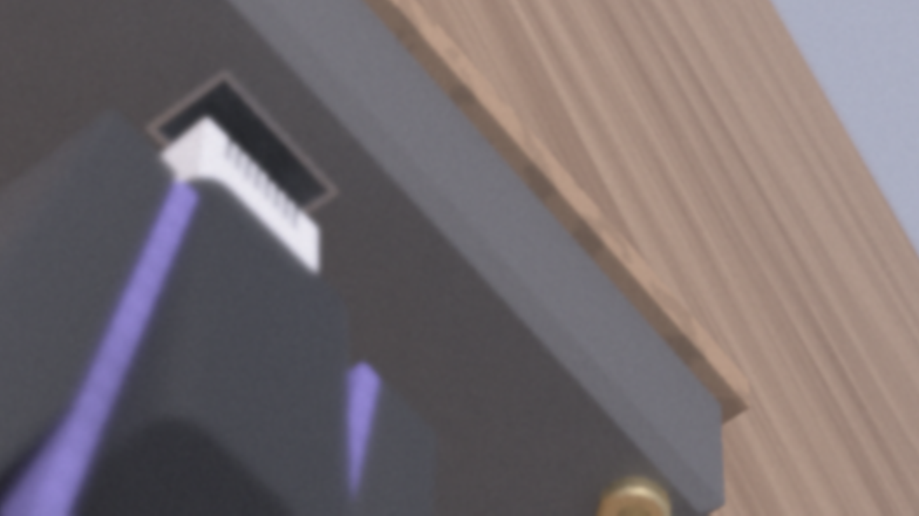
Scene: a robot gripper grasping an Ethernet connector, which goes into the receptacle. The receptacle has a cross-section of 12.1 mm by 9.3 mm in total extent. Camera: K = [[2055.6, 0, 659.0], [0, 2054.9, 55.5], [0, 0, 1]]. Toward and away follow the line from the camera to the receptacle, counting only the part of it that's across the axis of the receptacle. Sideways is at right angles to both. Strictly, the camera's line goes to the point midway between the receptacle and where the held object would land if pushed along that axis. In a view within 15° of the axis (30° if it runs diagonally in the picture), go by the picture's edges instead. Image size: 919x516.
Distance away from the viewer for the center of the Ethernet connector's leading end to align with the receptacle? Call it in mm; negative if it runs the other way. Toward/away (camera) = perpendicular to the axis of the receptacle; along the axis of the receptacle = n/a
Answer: 2.0
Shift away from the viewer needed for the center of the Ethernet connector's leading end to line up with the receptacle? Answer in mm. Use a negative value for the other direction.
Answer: 2.0
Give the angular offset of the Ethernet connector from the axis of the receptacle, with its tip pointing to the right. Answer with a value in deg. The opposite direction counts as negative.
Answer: -6
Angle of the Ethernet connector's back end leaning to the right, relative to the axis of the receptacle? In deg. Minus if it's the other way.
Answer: 6
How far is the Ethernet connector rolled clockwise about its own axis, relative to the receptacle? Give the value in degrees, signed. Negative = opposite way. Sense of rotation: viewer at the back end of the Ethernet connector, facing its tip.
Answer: -1
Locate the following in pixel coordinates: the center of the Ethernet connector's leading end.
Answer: x=227, y=201
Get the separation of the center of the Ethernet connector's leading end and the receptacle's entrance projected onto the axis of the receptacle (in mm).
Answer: 9.7 mm
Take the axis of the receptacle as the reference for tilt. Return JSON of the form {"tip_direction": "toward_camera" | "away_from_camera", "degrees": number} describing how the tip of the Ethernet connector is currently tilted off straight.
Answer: {"tip_direction": "away_from_camera", "degrees": 9}
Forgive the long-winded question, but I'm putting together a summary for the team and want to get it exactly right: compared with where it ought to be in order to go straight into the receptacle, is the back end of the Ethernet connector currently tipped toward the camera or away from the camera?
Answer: Toward
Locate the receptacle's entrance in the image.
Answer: x=243, y=160
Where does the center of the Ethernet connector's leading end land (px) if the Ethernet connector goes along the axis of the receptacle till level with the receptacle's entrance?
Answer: x=251, y=139
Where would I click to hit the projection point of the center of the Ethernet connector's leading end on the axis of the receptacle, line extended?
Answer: x=218, y=222
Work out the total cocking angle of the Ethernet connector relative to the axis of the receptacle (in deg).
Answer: 10 degrees
